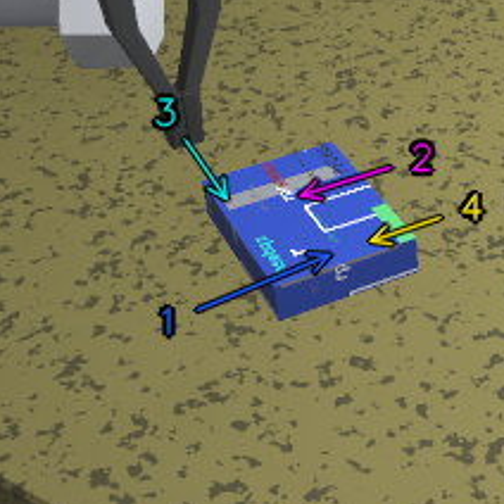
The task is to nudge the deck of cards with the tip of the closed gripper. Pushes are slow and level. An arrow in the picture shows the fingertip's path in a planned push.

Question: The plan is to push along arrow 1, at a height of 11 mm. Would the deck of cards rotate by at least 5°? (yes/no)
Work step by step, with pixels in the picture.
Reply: The push goes from [197, 310] to [328, 255].
In the picture, it goes mostly right.
The center of mass is at [307, 225]. Projected to the push's height, it's at [306, 221].
The push's line passes below the center of mass.
Pushing right, below the center of mass, turns it counterclockwise.
Answer: yes
